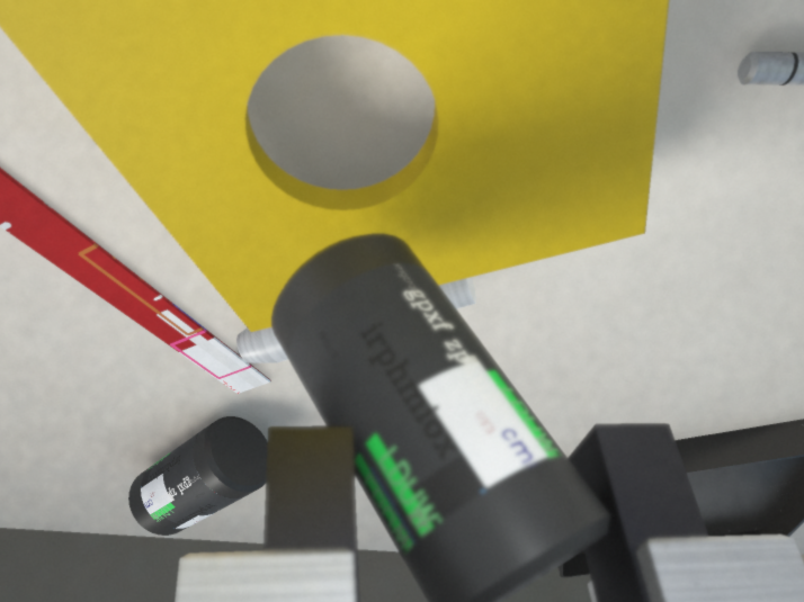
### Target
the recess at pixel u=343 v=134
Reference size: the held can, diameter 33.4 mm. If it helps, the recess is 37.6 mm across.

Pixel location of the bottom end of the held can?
(340, 289)
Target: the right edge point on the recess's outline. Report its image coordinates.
(437, 133)
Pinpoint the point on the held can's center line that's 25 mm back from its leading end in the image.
(400, 381)
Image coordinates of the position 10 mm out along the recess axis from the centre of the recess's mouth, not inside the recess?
(344, 168)
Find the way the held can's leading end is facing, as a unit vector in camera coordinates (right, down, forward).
[-0.49, -0.78, 0.38]
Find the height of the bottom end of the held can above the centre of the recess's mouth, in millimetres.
20.6
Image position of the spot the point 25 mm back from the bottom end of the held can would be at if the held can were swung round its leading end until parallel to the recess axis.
(344, 390)
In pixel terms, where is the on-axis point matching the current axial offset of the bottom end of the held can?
(346, 206)
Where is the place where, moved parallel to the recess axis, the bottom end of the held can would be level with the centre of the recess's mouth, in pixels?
(338, 221)
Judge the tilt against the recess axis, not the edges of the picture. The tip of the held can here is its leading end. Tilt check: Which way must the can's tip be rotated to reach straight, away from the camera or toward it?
The tip must be rotated 4° away from the camera.
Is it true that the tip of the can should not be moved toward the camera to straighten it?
Yes
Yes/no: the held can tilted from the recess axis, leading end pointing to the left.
Yes
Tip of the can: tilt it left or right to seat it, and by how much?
Right by 26°
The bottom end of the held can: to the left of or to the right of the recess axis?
Left
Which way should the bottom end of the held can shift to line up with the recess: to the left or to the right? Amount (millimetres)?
1.8 mm right
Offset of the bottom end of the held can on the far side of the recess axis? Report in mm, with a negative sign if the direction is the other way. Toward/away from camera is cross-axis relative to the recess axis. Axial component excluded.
21.8
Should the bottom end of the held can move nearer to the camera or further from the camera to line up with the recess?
Nearer
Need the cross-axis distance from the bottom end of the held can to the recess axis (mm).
21.9
